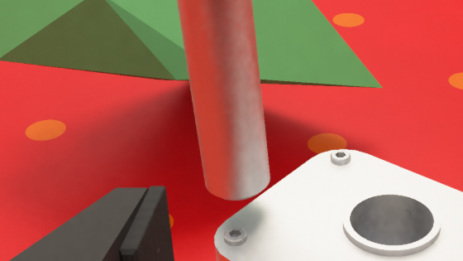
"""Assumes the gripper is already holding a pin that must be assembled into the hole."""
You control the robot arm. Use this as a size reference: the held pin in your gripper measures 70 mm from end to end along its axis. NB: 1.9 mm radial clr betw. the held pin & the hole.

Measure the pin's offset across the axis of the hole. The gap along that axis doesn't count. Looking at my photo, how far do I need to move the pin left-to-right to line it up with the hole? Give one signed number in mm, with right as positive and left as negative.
+30.6 mm
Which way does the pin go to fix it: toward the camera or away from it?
Toward the camera, 7.9 mm.
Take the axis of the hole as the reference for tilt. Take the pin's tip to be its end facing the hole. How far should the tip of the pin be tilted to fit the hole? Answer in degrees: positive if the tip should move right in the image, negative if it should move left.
-2°
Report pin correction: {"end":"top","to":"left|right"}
{"end":"top","to":"right"}
